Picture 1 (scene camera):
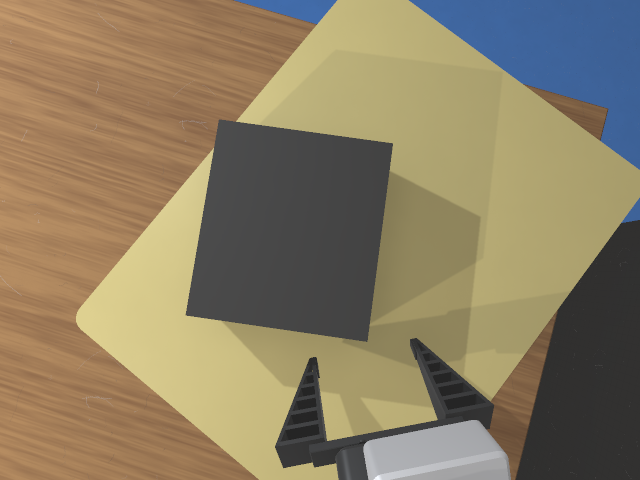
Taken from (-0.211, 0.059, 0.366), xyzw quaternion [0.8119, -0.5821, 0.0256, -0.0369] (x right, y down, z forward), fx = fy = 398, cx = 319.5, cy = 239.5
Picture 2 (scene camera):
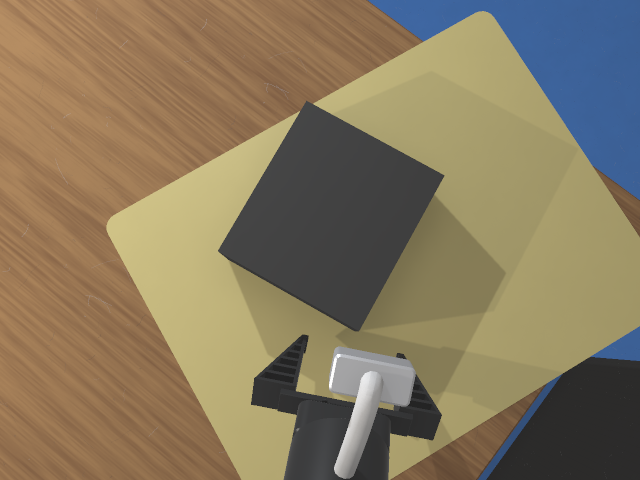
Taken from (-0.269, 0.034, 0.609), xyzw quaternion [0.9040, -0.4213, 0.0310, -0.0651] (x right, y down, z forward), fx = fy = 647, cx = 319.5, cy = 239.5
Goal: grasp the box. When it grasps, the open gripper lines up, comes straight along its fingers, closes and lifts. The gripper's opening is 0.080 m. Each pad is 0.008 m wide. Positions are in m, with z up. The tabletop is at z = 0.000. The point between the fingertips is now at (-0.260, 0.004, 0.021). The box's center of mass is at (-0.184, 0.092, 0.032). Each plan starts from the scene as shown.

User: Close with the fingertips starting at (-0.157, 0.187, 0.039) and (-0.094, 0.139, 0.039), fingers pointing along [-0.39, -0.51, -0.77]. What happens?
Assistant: It slips out as the fingers close.

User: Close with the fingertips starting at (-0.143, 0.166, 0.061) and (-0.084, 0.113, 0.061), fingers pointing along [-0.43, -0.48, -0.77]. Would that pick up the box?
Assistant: No.

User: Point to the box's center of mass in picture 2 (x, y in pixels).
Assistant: (331, 219)

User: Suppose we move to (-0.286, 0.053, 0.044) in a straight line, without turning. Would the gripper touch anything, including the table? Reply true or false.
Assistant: false
